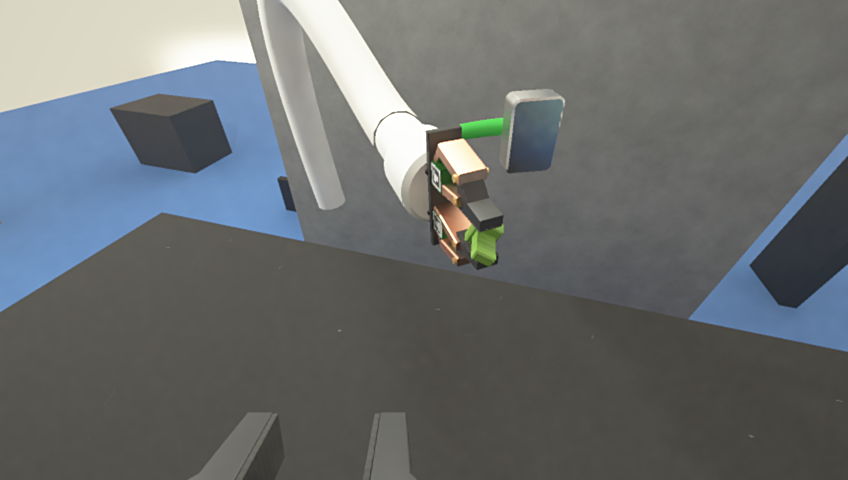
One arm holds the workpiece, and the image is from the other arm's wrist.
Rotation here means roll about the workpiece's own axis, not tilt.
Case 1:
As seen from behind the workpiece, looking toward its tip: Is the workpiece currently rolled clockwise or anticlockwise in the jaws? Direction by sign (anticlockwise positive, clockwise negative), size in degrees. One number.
+27

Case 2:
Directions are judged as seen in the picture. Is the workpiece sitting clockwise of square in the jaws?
yes
